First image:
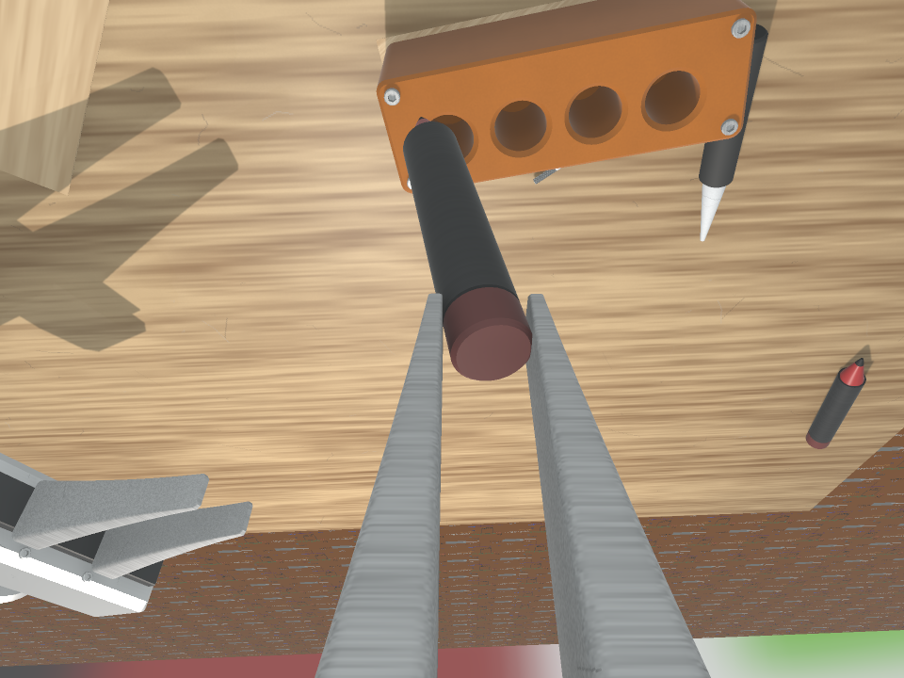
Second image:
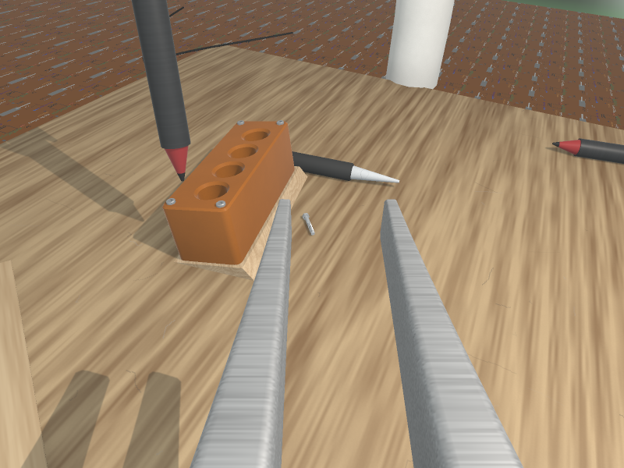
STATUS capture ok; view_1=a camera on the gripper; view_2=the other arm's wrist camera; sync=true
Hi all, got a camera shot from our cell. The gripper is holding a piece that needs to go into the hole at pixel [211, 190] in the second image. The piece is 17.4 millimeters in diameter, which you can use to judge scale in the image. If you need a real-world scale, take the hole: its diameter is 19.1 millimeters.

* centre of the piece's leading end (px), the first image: (421, 119)
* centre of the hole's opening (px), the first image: (448, 142)
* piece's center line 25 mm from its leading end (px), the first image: (431, 151)
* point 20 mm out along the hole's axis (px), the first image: (447, 167)
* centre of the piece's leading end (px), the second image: (182, 180)
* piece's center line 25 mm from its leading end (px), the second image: (175, 141)
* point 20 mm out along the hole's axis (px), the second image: (203, 162)
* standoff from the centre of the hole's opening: 10.0 mm
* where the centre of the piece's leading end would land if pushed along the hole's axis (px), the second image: (187, 194)
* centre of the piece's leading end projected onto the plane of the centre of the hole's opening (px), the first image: (422, 107)
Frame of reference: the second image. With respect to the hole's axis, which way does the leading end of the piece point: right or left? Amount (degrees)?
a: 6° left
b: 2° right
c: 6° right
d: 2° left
a
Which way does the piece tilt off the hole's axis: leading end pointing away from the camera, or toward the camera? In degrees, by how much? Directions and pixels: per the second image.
toward, 7°
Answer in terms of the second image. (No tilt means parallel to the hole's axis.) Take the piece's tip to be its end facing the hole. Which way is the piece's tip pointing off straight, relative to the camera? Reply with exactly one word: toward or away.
toward
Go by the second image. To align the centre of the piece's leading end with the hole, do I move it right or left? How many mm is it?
right, 15.5 mm
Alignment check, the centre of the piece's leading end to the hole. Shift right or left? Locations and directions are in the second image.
right
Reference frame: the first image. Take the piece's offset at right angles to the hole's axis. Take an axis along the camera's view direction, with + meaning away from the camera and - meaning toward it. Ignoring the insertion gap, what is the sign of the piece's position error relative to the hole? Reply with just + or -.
-
